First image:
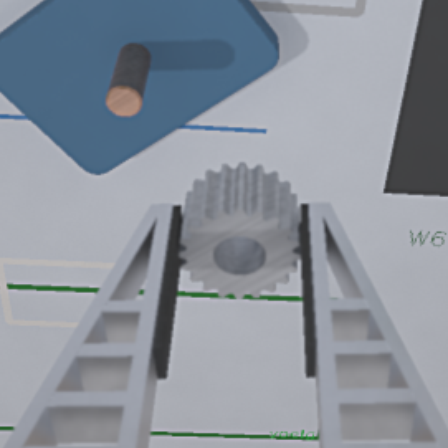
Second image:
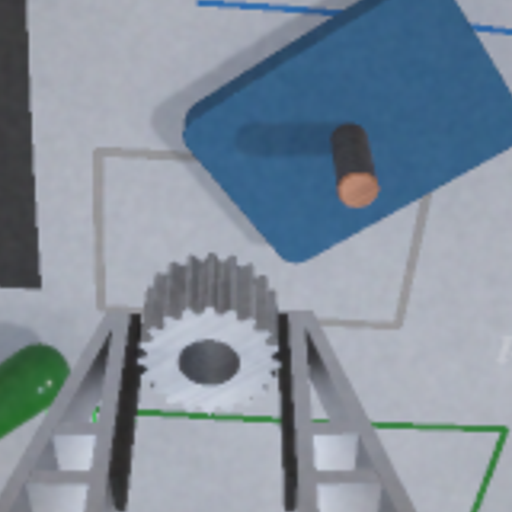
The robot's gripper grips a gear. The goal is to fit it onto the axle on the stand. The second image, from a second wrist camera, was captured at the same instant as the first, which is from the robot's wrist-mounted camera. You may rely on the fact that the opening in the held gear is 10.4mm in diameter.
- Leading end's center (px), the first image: [241, 207]
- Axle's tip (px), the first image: [123, 102]
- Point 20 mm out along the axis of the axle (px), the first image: [111, 149]
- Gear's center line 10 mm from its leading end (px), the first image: [240, 239]
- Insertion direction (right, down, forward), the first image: [-0.02, -0.61, 0.79]
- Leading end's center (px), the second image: [211, 307]
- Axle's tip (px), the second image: [358, 191]
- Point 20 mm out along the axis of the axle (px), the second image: [367, 245]
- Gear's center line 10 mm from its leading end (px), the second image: [209, 344]
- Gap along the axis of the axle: 40.1 mm
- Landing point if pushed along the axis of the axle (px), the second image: [217, 187]
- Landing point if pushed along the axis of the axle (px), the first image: [244, 104]

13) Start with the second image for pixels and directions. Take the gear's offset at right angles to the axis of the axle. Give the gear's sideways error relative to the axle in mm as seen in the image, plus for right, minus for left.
-29.7 mm

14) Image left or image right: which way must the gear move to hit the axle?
Image right
